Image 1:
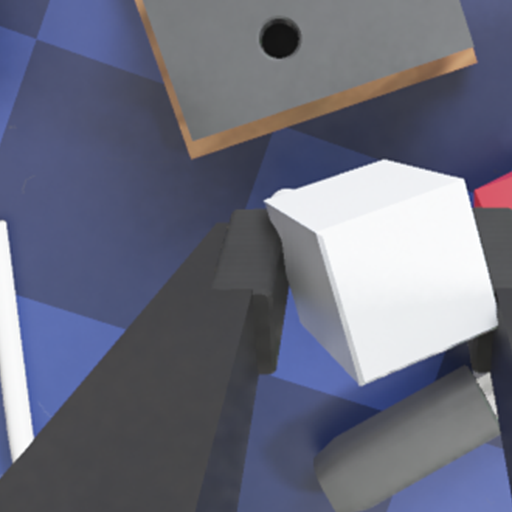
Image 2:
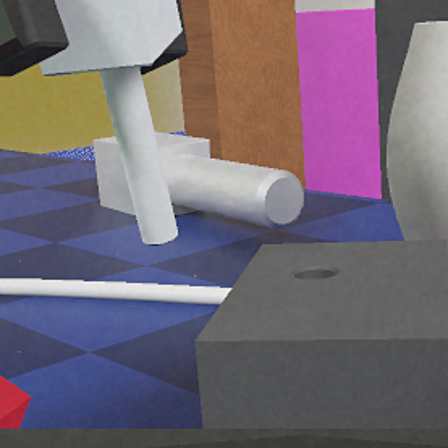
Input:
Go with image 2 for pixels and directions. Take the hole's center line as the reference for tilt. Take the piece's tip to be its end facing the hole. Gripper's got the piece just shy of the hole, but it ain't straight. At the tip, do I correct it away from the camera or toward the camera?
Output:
Toward
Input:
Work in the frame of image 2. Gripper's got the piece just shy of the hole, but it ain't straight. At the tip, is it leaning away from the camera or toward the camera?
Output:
Away
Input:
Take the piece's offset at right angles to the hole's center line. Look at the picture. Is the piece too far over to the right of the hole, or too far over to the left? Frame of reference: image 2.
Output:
left
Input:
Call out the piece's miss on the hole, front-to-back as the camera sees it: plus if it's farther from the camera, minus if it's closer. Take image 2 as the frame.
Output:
+14.2 mm
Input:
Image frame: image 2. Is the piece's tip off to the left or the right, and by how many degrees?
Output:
The right, 6.2°
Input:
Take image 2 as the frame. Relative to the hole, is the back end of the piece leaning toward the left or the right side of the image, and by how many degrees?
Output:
Toward the left side, 6.2 degrees
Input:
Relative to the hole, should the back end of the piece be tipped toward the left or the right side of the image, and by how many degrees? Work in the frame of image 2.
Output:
Toward the right side, 6.2 degrees
